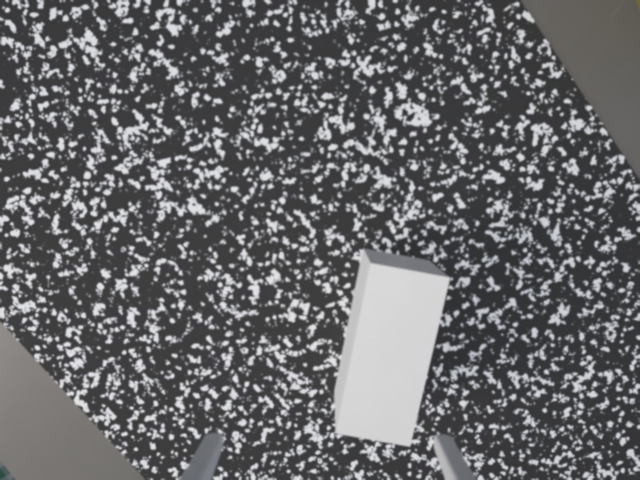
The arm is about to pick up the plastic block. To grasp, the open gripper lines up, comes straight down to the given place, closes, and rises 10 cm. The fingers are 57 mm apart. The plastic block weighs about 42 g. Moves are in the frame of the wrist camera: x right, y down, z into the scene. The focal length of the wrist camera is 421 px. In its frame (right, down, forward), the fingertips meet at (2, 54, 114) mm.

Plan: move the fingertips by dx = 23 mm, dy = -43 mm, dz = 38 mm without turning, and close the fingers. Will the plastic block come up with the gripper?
Yes.

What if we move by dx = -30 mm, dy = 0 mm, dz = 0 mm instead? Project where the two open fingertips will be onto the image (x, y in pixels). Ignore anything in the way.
(112, 440) and (322, 441)

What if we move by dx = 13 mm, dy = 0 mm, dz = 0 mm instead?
(272, 440) and (483, 441)
